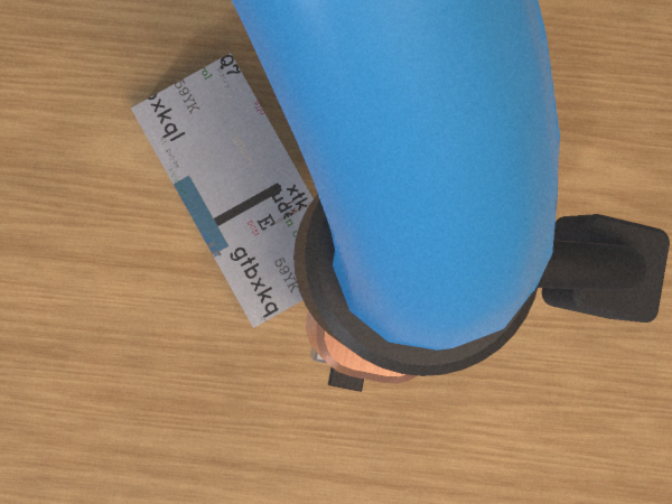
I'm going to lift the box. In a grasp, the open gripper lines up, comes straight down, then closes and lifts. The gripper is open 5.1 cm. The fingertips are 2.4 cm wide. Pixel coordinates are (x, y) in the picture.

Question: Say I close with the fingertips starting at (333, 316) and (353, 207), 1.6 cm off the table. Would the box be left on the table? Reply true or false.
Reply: true
